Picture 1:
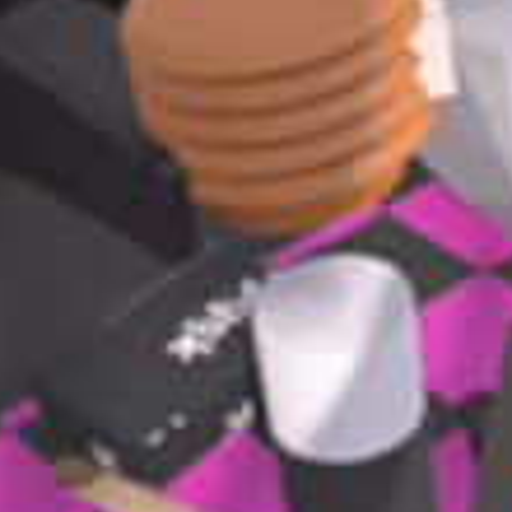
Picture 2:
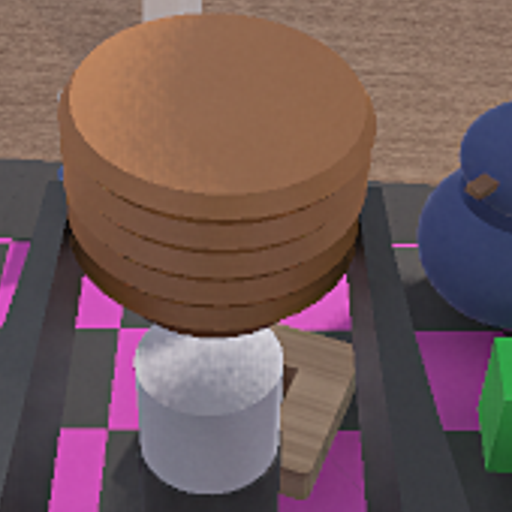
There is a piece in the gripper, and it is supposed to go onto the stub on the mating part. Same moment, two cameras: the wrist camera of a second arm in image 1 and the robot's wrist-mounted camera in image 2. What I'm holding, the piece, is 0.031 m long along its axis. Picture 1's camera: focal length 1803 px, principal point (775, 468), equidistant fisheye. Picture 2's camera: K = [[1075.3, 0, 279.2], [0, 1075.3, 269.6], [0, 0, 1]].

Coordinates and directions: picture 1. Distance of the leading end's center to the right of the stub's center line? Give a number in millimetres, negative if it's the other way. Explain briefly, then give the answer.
Leading end at (302, 174), stub at (332, 304)
Gap along the axis ≈ 23.2 mm
Pushed straight on, it lands at (319, 301)
Its miss has a component of 12.4 px left
Scale that way ≈ 6.54 px/mm
Offset = 12.4 / 6.54 = 1.9 mm
Answer: -1.9
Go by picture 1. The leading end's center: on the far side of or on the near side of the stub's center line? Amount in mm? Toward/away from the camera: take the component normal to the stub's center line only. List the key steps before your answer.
Picture 1: leading end at (302, 174), stub at (332, 304)
Picture 2: leading end at (212, 263), stub at (209, 358)
Let g be the gap along the axis, d the offset away from picture 1's camera, and s the offset to the right in picture 1
s ≈ -1.9 mm
In picture 1 it looks 19.3 mm out along the axis: 0.79 g + 0.61 d = 19.3
In picture 2 it looks 14.2 mm out along the axis: 0.68 g - 0.59 d + 0.43 s = 14.2
Solving: g = 23.3 mm, d = 1.4 mm
Answer: 1.4 mm to the far side
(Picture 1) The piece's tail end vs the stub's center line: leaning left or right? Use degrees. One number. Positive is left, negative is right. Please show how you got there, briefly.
Leading end at (302, 174)
20 mm back along its center line: (278, 54)
If it were straight, that would be at (287, 55)
The difference has a component of 9.1 px left
At about 7.2 px/mm, that's 9.1 / 7.2 = 1.3 mm
Its tail end leans asin(1.3 / 20) = 4° that way, so its leading end points right
Answer: 4
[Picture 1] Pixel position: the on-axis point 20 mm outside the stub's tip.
(318, 196)
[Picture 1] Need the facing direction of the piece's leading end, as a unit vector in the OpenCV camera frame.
[0.02, 0.74, 0.68]
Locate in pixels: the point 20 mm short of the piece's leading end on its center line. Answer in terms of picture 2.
(216, 161)
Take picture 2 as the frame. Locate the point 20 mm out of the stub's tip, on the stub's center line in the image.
(208, 269)
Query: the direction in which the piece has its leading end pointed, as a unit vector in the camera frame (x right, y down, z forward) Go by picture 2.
[-0.07, 0.69, 0.72]
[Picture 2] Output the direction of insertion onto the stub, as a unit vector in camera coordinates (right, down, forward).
[-0.04, 0.74, 0.67]
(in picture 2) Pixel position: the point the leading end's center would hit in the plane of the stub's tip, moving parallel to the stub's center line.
(213, 368)
